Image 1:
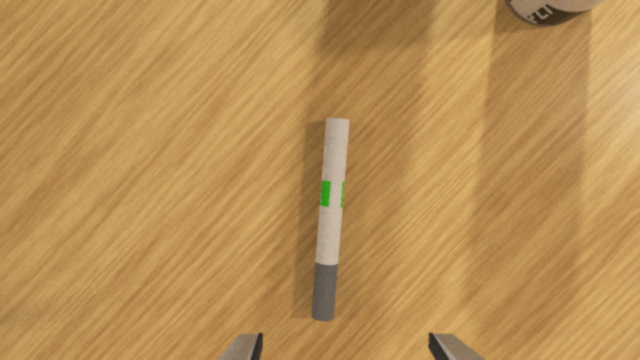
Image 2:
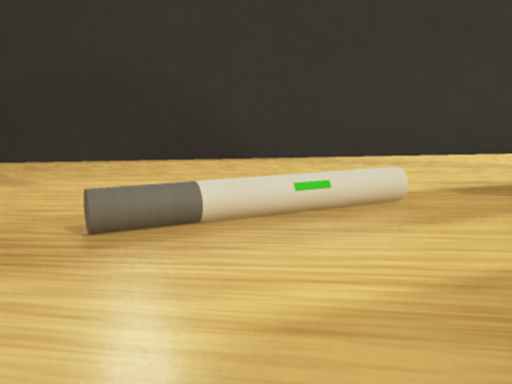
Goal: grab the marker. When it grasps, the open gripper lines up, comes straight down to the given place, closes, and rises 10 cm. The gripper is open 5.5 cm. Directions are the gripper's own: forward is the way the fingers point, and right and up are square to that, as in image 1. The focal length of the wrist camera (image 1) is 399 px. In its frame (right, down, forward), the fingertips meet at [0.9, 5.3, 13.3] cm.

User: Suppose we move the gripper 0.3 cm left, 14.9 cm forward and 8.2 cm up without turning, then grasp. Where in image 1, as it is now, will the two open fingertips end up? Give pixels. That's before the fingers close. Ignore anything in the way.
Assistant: [286, 124] and [365, 124]

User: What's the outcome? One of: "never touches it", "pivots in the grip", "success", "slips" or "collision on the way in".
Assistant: success
